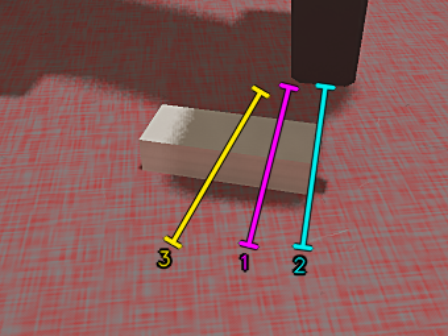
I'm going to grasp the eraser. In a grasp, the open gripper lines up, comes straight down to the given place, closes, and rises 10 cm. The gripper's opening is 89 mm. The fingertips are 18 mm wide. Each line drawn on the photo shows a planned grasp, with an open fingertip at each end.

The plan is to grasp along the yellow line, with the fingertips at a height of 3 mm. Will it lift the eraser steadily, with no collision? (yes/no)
yes
